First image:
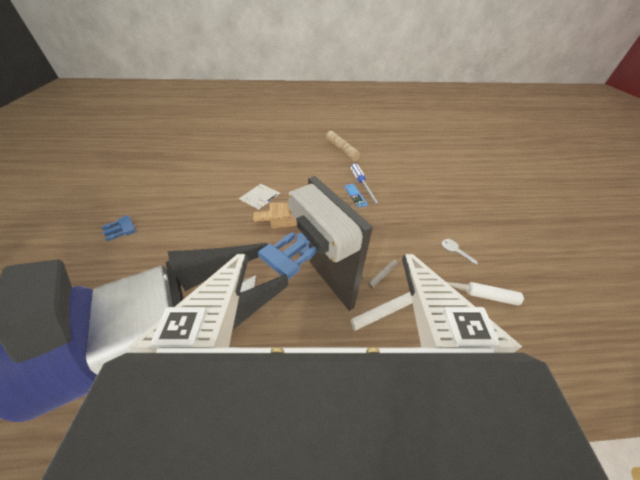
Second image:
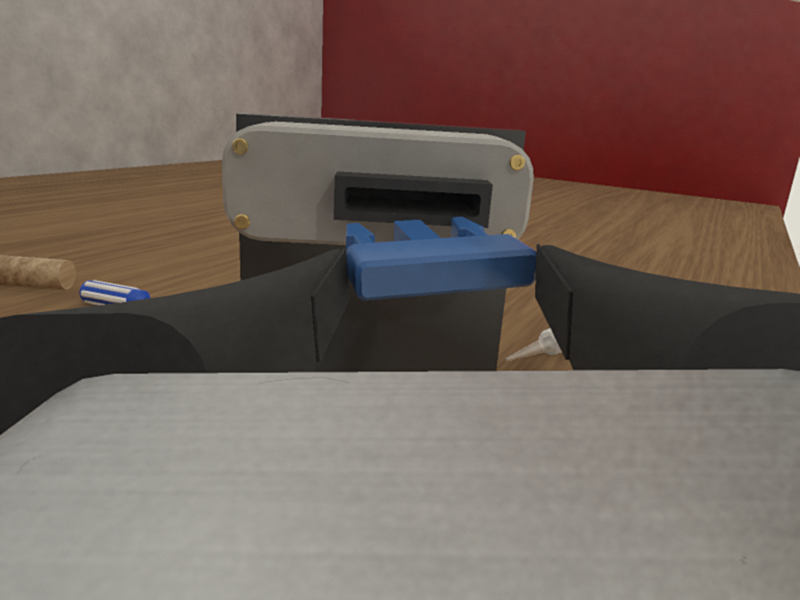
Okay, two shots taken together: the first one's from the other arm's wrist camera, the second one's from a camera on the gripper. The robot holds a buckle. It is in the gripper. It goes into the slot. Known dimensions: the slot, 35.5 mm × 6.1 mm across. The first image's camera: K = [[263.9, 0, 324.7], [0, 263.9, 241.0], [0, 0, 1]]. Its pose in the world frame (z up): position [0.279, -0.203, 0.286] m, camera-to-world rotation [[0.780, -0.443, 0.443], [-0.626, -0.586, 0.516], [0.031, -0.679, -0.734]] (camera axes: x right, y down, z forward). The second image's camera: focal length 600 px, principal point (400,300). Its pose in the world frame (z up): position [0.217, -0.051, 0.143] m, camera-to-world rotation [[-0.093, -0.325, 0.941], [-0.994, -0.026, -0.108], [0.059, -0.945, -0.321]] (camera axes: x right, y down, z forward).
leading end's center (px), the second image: (406,230)
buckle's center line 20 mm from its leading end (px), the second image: (427,251)
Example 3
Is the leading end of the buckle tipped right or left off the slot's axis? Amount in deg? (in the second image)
left, 12.2°
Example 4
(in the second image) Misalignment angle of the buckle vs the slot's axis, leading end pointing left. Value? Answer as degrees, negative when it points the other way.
12.2
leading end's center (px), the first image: (304,241)
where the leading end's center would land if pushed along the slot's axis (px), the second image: (406,227)
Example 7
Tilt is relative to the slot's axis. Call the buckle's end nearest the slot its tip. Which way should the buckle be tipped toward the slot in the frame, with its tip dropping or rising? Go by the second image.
dropping
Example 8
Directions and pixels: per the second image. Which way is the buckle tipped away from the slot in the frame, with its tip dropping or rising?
rising
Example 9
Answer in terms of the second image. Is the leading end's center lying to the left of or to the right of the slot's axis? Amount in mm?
left, 1.7 mm
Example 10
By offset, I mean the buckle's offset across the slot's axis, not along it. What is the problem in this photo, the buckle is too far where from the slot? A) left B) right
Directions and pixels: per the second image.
A
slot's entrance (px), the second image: (412,202)
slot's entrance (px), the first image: (308,236)
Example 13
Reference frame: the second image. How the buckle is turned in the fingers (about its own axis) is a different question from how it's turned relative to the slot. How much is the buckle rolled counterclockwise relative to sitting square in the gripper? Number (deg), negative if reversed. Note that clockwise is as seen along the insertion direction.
-2.4
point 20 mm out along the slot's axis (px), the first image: (288,245)
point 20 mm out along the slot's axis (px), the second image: (416,217)
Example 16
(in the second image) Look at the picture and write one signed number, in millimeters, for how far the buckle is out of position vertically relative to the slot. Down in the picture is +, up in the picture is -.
+6.6 mm
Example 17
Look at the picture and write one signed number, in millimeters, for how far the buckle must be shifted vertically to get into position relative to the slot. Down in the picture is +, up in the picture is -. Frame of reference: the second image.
-6.6 mm
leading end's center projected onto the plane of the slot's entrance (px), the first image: (307,240)
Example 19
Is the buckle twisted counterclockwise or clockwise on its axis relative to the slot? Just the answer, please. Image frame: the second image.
counterclockwise
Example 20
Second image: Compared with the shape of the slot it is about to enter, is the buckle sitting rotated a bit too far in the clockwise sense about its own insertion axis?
No
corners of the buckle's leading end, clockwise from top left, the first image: (292,231), (316,248), (316,252), (293,236)
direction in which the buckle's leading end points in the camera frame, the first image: [0.68, -0.54, 0.49]
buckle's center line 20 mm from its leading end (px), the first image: (287,254)
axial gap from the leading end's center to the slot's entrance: 3.5 mm
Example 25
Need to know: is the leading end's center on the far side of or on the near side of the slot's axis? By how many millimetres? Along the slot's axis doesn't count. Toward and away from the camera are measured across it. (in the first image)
far side, 6.0 mm
